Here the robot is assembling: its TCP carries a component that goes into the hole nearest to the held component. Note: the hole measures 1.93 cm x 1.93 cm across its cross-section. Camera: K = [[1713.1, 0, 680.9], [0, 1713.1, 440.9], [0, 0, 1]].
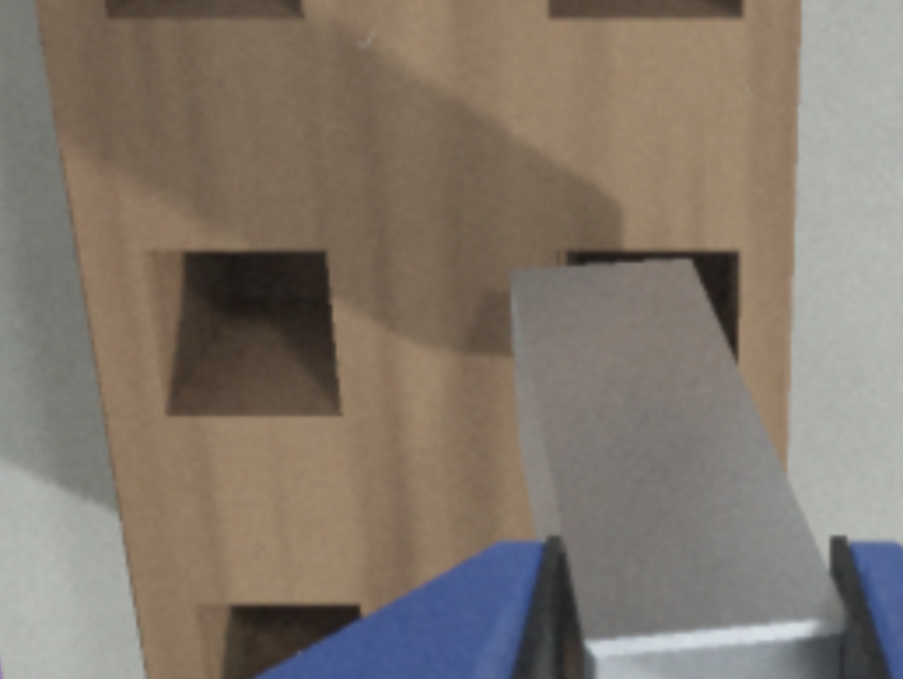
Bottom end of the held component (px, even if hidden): (601, 343)
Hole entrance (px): (648, 335)
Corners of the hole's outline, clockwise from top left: (555, 250), (740, 250), (737, 417), (561, 417)
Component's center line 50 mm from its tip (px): (679, 612)
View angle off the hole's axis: 23°
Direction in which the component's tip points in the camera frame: [-0.16, -0.47, 0.87]
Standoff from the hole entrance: 5.4 mm
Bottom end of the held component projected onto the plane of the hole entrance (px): (603, 324)
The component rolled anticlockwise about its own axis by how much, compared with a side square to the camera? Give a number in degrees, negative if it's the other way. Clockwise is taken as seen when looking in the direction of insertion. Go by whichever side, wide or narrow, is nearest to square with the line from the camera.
-14
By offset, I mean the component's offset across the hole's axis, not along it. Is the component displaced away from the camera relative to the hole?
No
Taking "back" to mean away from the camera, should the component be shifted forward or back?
back
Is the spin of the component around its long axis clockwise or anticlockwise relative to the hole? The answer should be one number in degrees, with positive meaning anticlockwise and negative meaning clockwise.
0
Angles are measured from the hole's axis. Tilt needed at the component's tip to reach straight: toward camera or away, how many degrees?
Away, 2°
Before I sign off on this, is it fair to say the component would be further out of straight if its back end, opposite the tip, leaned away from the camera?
Yes
